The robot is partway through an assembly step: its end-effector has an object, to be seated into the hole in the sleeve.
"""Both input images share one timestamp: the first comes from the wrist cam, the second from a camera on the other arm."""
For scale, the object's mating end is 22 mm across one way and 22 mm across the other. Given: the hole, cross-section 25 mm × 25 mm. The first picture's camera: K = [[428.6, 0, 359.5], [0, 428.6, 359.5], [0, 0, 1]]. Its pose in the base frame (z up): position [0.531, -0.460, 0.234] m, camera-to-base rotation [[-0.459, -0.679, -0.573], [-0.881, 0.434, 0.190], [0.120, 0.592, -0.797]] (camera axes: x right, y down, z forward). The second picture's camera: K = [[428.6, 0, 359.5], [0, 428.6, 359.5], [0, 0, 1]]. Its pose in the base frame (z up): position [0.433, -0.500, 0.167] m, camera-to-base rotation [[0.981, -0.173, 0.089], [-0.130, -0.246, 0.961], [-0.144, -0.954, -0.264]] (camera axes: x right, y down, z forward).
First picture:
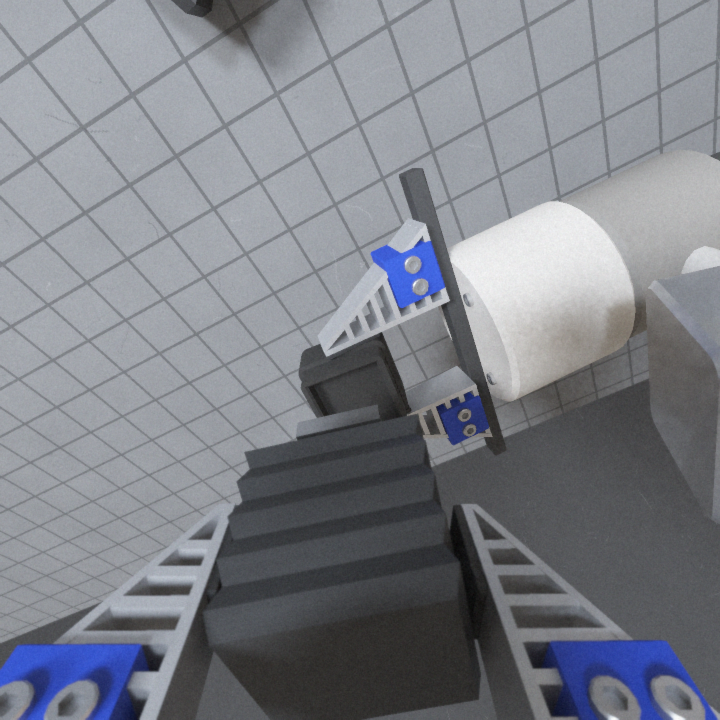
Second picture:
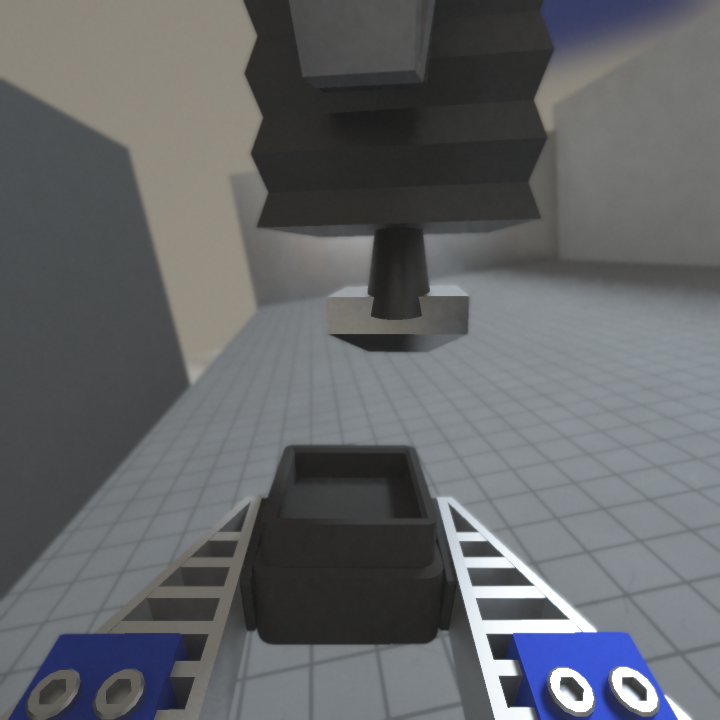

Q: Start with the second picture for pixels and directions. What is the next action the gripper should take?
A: Tilt the object's rear end 2° right, pivoting on its tip. Turn it 8° counterclockwise, as seen from its rear end. Shift the object 8.7 mm left. Then guide it straight in.
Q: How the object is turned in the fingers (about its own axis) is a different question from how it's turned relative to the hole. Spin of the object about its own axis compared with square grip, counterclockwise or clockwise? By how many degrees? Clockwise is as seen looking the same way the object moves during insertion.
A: Counterclockwise, 14°
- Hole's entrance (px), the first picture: [355, 404]
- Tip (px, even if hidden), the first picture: [347, 433]
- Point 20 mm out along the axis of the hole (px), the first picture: [357, 440]
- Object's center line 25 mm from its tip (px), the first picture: [350, 503]
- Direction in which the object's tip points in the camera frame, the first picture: [-0.05, -0.51, 0.86]
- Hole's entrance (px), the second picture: [349, 477]
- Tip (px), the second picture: [398, 346]
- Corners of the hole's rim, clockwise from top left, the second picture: [294, 449], [405, 449], [423, 515], [275, 515]
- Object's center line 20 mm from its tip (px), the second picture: [398, 232]
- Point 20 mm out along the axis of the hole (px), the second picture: [350, 381]
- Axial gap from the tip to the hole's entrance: 26.7 mm
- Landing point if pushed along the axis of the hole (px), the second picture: [393, 477]
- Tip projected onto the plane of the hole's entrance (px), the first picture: [345, 384]
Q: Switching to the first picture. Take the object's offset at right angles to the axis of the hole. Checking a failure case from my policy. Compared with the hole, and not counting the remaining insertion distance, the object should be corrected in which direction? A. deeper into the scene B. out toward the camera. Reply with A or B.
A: A
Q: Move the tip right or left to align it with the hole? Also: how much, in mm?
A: Right, 3.1 mm
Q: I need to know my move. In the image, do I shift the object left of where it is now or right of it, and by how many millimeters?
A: Right of it, 3.1 mm
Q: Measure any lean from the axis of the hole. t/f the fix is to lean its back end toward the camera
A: true
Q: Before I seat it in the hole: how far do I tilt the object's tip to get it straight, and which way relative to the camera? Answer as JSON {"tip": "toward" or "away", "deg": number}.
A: {"tip": "away", "deg": 2}
